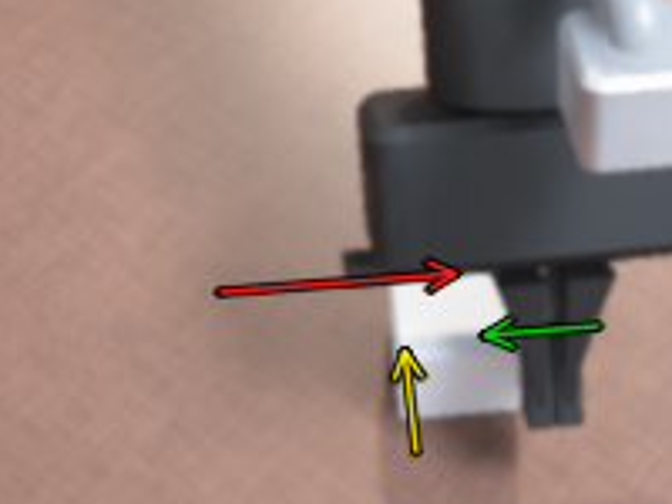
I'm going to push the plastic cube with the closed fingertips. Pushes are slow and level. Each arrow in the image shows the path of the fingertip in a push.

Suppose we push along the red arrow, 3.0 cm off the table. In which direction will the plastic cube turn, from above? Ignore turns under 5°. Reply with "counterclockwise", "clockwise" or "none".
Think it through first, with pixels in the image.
The push goes from [219, 292] to [455, 273].
In the image, it goes mostly right.
The center of mass is at [455, 333]. Projected to the push's height, it's at [456, 310].
The push's line passes above the center of mass.
Pushing right, above the center of mass, turns it clockwise.
Answer: clockwise
